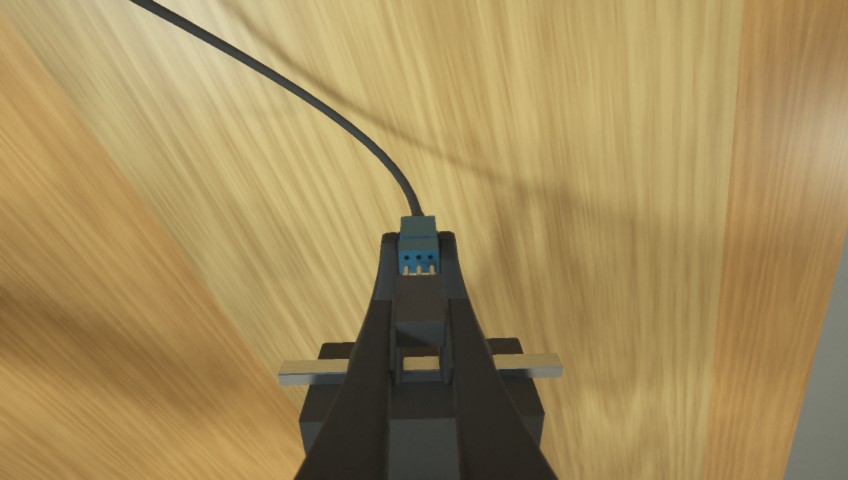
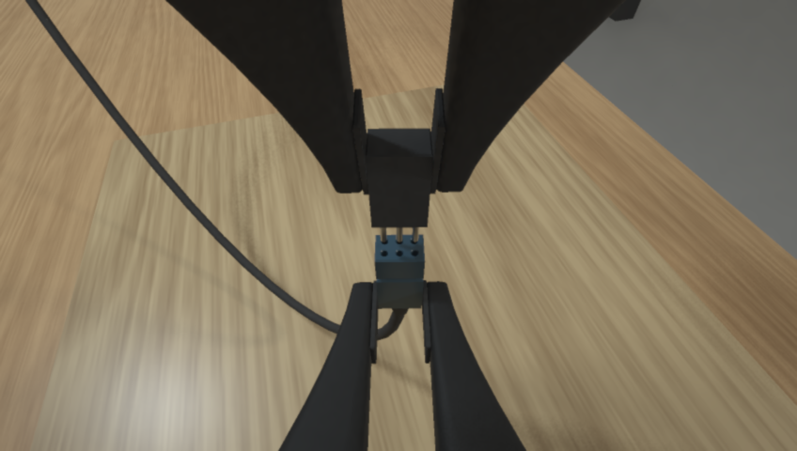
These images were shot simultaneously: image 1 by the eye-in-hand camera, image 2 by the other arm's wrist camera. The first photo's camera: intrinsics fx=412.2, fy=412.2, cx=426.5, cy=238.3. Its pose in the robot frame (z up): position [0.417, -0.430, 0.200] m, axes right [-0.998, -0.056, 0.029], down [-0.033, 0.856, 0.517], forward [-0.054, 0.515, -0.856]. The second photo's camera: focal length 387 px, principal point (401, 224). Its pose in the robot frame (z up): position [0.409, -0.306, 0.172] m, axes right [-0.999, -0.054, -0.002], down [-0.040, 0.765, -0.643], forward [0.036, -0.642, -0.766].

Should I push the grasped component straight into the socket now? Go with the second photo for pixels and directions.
Yes. It's lined up and straight, so push it straight in.
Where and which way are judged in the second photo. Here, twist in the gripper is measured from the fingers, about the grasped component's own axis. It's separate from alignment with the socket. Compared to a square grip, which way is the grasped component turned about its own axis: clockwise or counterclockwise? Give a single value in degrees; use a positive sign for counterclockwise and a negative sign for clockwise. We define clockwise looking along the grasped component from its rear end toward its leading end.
0
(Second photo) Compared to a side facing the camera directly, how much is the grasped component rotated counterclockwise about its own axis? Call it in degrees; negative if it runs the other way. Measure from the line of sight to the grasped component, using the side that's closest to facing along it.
0
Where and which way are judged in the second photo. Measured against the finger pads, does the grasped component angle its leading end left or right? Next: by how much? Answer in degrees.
0°
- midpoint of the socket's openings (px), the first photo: (419, 262)
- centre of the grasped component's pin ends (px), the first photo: (419, 272)
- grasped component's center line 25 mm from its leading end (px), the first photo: (420, 333)
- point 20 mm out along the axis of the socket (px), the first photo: (419, 306)
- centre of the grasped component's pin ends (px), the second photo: (399, 233)
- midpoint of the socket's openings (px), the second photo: (399, 246)
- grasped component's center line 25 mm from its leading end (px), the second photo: (399, 143)
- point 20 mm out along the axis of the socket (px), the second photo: (398, 184)
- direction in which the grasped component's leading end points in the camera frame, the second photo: [0.00, 0.65, 0.76]
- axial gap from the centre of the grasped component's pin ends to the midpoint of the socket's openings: 5.0 mm
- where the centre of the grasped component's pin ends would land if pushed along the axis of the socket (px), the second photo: (399, 246)
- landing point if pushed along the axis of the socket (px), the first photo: (418, 262)
